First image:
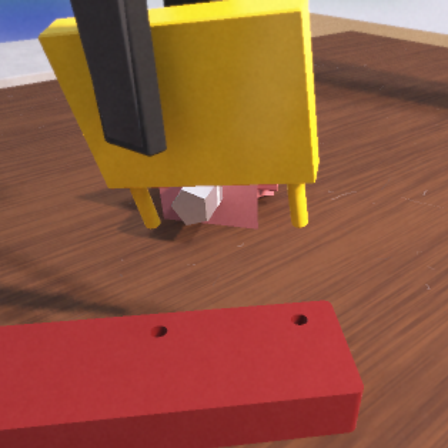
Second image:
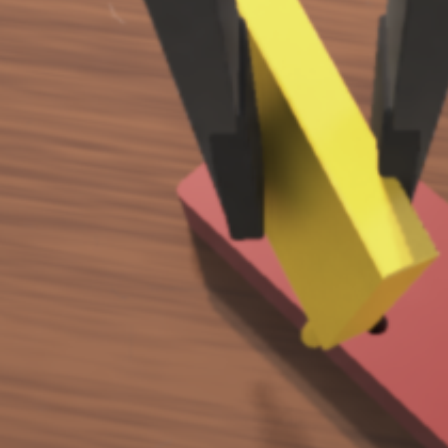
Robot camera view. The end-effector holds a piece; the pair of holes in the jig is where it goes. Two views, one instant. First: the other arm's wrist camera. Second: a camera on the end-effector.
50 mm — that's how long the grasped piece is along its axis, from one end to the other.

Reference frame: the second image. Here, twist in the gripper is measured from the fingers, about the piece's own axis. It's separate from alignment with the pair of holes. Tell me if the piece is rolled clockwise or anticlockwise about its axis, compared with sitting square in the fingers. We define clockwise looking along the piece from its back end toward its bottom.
anticlockwise
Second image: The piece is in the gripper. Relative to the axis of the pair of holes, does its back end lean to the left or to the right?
right
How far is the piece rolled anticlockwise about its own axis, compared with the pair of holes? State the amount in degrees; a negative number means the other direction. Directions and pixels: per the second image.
-18
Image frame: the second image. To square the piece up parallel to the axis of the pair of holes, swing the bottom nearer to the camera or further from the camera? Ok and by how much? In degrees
nearer, 2°
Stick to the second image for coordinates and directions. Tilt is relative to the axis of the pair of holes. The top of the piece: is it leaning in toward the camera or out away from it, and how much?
In toward the camera, 2 degrees
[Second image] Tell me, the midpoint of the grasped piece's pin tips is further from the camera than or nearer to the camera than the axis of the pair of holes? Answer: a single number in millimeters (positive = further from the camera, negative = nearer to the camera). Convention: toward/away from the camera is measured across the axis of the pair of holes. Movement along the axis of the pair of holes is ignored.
-5.8
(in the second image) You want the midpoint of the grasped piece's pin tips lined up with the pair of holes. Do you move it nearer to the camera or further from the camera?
further
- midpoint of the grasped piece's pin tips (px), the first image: (224, 224)
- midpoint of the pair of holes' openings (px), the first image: (230, 325)
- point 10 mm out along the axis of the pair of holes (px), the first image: (228, 298)
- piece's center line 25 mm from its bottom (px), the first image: (201, 138)
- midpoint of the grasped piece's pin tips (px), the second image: (261, 235)
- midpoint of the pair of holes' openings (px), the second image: (304, 258)
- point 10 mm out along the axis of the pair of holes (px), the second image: (303, 240)
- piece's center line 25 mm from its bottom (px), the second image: (287, 178)
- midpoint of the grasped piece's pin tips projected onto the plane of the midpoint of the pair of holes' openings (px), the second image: (269, 287)
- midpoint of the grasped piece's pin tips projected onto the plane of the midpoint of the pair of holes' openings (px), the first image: (229, 305)
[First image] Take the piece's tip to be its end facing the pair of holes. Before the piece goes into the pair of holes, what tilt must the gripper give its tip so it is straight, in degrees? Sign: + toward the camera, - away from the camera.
+9°
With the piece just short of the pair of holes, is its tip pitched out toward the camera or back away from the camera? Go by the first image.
Back away from the camera
